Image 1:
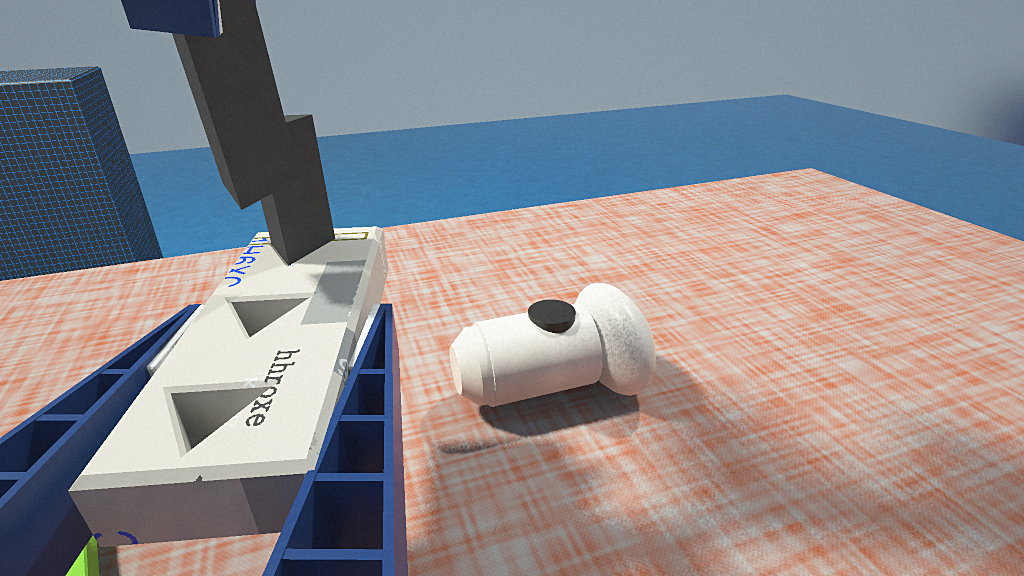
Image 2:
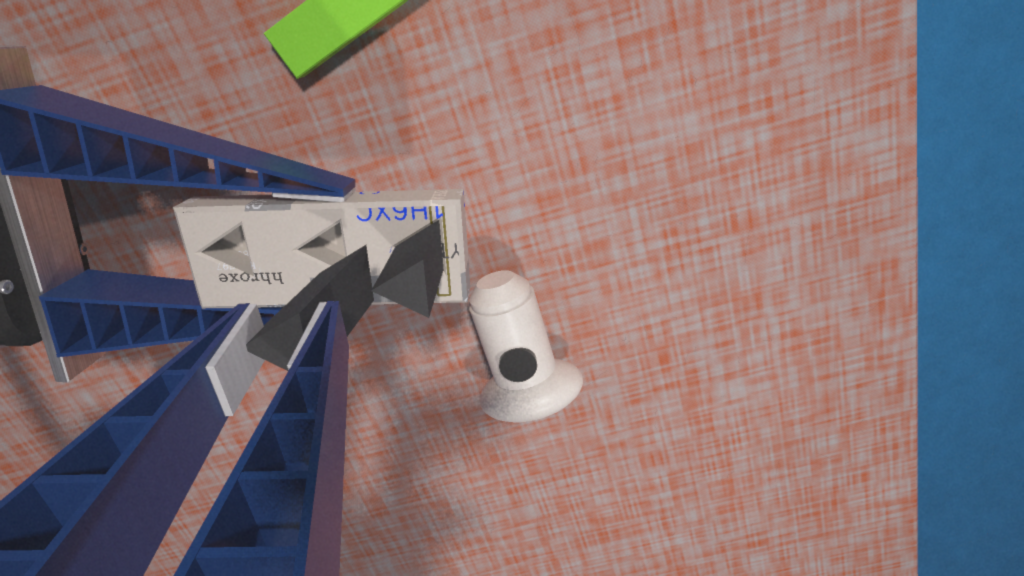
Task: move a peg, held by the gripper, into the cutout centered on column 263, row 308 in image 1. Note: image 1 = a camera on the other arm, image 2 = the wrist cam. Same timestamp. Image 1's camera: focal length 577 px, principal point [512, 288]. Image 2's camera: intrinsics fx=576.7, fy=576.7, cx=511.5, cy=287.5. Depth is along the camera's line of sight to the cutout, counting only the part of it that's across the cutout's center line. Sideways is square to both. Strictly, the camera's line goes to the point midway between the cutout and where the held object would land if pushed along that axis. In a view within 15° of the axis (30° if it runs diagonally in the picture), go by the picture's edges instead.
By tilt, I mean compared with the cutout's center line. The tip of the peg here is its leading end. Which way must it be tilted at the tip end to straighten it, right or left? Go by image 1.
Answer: left
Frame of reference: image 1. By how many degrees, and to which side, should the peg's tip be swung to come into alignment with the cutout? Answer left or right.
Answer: 3 degrees, left
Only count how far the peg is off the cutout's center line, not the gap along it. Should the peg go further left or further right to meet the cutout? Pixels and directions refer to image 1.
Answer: left
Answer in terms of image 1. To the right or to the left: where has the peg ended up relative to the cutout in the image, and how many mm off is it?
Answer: To the right, 4.9 mm
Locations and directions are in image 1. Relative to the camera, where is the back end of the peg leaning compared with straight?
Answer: Toward the camera
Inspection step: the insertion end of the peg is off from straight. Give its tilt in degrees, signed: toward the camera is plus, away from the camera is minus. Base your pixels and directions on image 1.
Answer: -4°
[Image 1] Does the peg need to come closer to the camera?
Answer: Yes.
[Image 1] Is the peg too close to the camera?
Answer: No.
